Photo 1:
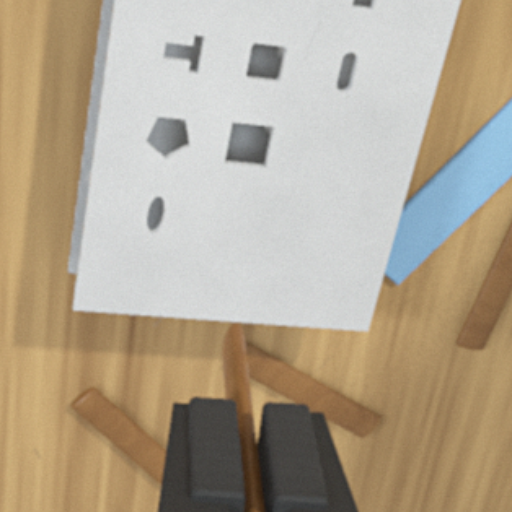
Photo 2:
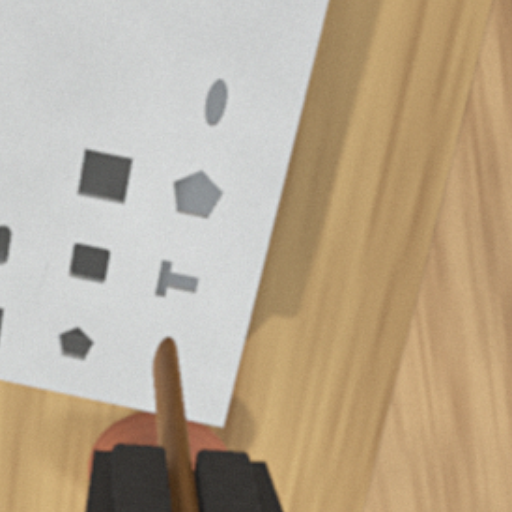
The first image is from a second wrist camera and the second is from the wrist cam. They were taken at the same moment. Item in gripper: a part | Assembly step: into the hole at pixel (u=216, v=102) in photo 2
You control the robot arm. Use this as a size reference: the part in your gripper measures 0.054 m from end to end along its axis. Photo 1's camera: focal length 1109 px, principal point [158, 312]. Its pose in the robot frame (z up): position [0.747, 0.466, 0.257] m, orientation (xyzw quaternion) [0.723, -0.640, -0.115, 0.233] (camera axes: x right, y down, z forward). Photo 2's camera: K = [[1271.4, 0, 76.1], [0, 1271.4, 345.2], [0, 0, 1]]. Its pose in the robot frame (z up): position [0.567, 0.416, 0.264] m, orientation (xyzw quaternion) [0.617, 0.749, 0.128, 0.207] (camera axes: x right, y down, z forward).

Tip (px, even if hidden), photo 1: [233, 346]
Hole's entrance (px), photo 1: [156, 215]
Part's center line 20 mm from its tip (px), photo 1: [239, 409]
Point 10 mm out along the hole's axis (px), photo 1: [161, 232]
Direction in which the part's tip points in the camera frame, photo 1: [0.01, -0.47, 0.88]
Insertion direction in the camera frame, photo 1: [-0.13, -0.48, 0.86]
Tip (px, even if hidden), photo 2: [165, 362]
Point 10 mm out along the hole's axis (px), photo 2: [213, 116]
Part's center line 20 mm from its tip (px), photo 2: [172, 434]
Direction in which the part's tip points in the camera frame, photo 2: [0.01, -0.47, 0.88]
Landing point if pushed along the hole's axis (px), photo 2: [203, 170]
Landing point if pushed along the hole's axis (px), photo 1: [163, 159]

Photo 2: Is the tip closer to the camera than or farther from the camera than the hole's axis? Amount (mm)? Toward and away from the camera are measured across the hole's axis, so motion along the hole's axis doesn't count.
15 mm farther

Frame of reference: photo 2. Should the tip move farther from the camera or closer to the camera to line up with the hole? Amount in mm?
15 mm closer

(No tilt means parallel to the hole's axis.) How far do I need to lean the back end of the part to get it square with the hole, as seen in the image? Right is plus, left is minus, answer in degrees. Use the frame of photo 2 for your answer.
-8°

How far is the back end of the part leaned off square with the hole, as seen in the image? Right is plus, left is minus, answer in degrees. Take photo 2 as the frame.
8°

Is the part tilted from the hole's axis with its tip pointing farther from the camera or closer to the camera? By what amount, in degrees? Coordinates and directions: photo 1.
4 degrees farther
